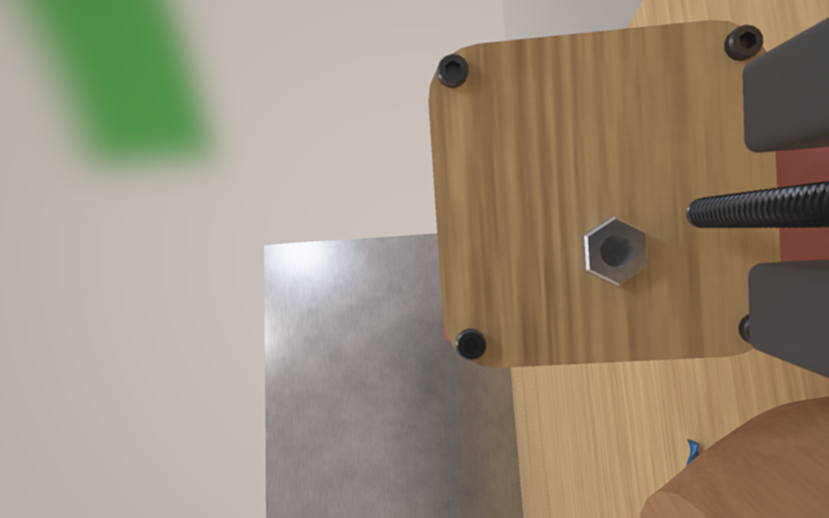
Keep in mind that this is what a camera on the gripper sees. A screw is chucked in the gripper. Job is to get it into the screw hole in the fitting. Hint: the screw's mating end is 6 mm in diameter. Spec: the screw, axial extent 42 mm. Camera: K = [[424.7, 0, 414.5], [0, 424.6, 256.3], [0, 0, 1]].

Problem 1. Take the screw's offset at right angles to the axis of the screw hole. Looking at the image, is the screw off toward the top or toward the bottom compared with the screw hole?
It's off toward the top of the image.
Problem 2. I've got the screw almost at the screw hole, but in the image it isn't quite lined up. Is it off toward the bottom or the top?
top
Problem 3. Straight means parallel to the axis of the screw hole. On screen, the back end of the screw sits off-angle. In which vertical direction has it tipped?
Down
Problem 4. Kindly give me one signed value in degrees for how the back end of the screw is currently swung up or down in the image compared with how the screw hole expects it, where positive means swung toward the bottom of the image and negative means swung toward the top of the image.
+2°
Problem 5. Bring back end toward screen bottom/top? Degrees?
Toward screen top, 2°
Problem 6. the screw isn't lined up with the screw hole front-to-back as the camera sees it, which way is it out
back, away from the camera
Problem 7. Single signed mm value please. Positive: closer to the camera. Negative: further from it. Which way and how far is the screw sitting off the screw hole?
-14.7
